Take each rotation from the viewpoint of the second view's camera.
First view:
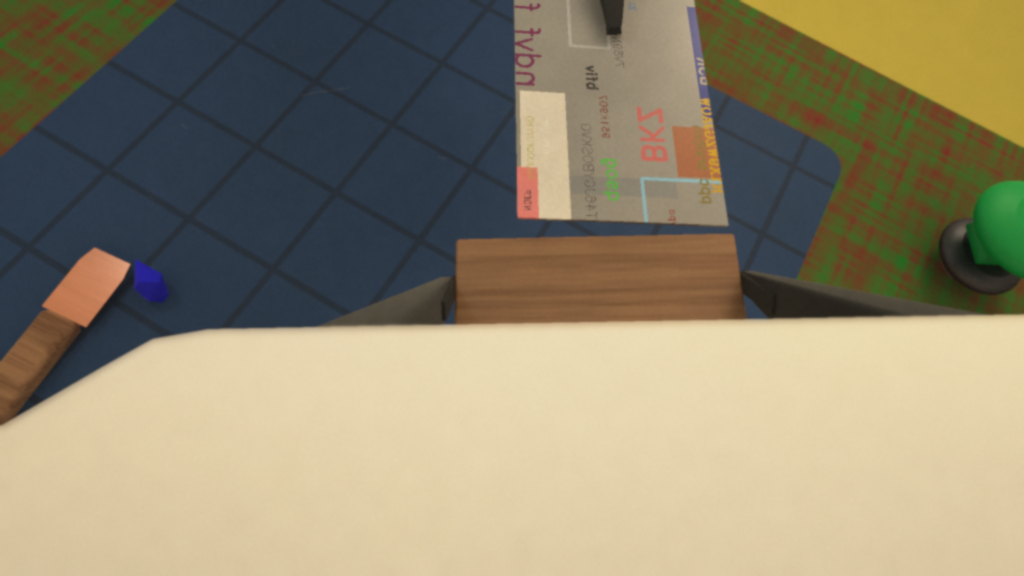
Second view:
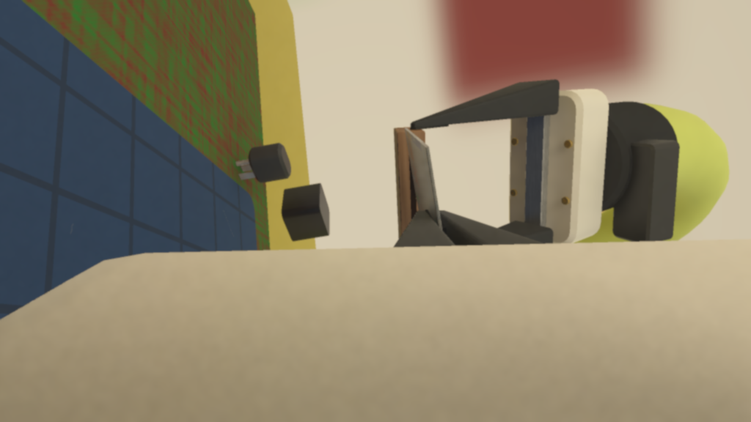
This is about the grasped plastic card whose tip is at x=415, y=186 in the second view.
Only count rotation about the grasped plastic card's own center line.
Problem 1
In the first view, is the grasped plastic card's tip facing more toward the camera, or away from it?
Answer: toward
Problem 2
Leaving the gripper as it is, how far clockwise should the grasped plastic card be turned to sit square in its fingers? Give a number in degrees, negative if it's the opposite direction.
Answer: 9
